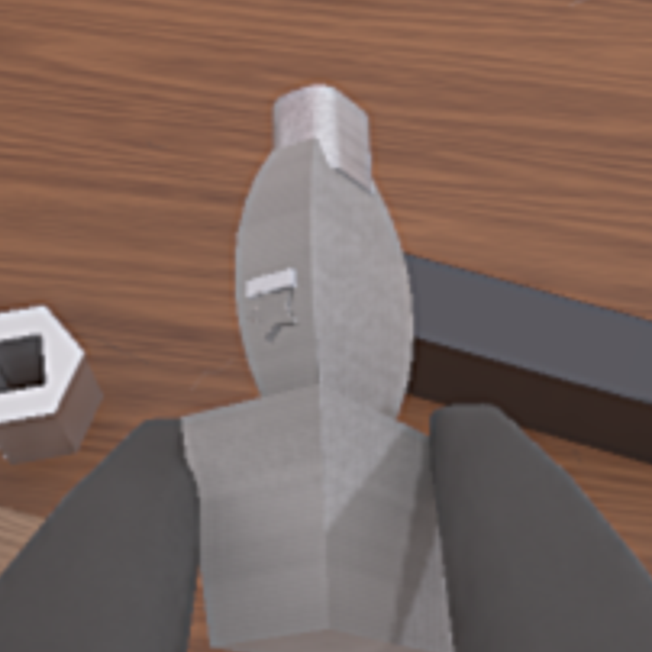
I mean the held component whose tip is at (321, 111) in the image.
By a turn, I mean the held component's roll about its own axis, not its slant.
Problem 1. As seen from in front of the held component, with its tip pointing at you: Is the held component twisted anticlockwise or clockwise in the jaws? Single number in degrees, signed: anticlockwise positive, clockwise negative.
-31

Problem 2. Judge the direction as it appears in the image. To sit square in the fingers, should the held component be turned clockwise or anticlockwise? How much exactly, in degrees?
Clockwise, 31°

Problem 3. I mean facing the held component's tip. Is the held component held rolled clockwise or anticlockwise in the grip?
Clockwise
